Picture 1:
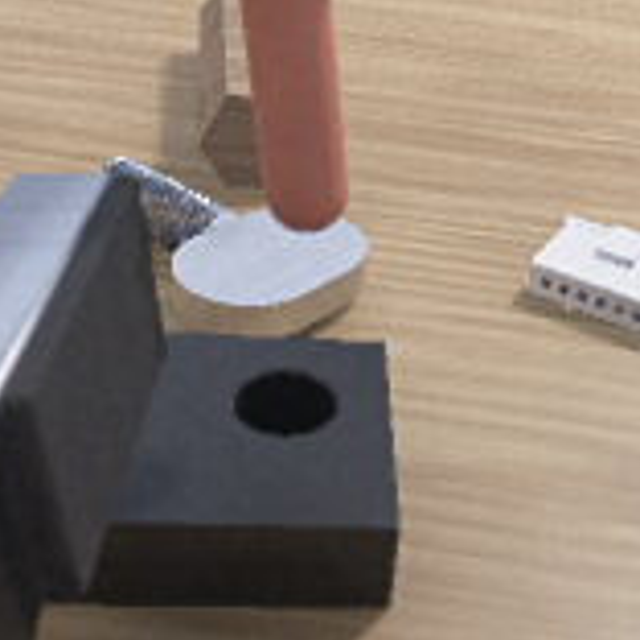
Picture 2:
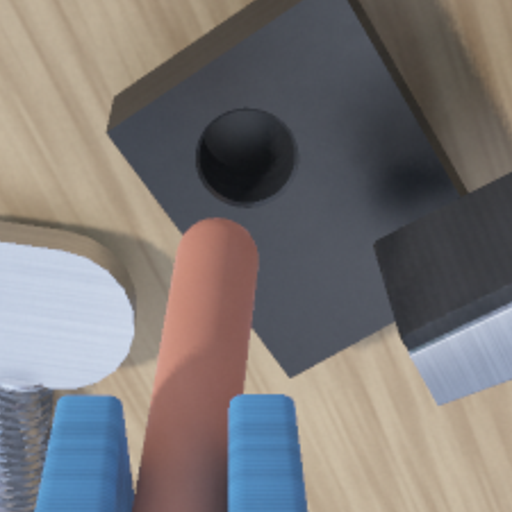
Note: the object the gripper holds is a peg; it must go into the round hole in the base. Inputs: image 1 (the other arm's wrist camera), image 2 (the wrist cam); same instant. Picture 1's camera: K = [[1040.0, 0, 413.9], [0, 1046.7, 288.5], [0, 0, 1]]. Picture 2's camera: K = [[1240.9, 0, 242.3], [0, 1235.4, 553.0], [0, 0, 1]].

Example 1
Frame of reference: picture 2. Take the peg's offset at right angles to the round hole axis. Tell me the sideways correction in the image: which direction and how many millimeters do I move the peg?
Right, 2.8 mm

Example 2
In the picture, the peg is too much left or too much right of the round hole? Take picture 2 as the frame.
Too much left

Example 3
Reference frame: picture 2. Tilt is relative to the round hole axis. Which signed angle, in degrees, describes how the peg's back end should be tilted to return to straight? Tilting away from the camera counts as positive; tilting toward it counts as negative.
-14°

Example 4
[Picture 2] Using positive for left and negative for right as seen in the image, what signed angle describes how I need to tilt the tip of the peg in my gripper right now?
4°

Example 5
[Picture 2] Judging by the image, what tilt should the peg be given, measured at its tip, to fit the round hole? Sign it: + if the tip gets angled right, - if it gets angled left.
-4°

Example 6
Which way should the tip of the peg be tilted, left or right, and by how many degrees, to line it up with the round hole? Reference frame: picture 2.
Left, 4 degrees
